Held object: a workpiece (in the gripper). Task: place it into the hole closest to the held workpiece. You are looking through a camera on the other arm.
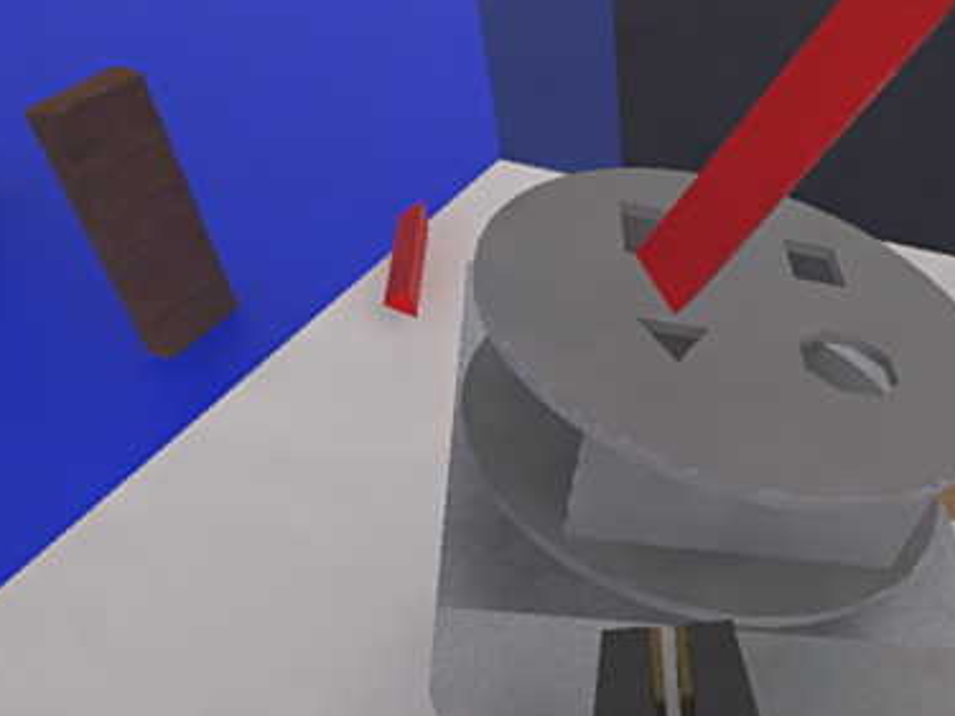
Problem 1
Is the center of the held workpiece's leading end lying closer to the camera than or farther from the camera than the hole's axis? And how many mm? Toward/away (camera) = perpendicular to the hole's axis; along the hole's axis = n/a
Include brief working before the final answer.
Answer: Tip at (668, 288), hole at (674, 333)
Gap along the axis ≈ 15.6 mm
Pushed straight in, it lands at (651, 353)
Its miss has a component of 24.9 px closer to the camera
Scale that way ≈ 2.6 px/mm
Offset = 24.9 / 2.6 = 9.6 mm
Answer: 9.6 mm closer
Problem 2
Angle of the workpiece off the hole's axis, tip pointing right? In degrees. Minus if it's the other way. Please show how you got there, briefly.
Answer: Tip at (668, 288)
50 mm back along its center line: (851, 77)
If it were straight, that would be at (741, 17)
The difference has a component of 124.6 px right
At about 6.03 px/mm, that's 124.6 / 6.03 = 20.7 mm
Its back end leans asin(20.7 / 50) = 24° that way, so its tip points left
Answer: -24
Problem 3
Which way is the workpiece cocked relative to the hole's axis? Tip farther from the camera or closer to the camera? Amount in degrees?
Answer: 7° closer
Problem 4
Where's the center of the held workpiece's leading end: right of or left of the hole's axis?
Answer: Left
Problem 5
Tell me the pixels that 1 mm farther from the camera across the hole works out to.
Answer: 2.5
